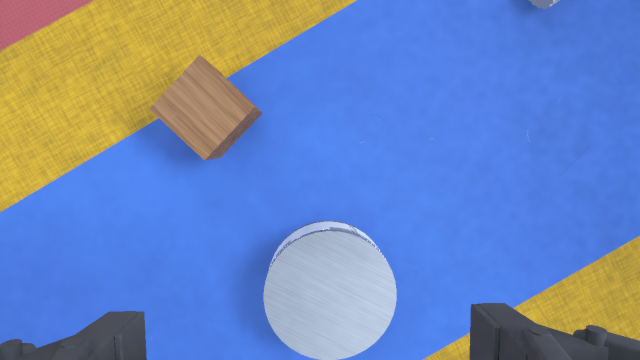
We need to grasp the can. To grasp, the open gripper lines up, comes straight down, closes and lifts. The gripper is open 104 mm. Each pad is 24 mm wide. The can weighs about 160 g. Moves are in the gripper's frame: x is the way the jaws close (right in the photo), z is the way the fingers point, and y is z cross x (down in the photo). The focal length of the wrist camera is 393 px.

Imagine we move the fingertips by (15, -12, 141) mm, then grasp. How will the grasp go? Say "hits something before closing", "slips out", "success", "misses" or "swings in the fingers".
slips out
